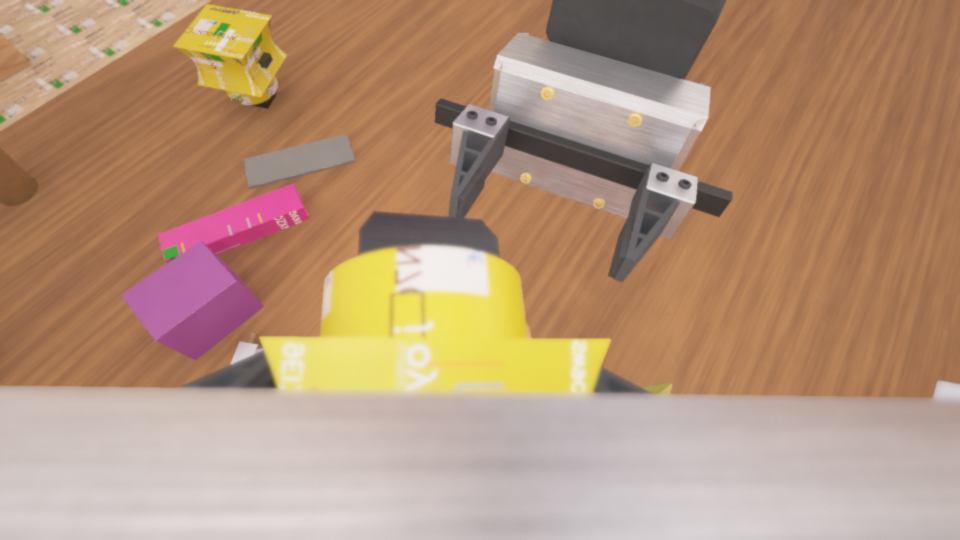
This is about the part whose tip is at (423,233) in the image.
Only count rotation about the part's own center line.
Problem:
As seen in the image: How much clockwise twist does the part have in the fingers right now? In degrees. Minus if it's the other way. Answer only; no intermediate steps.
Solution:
9
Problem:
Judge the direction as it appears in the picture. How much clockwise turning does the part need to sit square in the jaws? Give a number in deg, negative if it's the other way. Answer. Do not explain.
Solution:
-9
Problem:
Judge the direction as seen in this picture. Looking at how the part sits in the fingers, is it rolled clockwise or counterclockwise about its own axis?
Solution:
clockwise
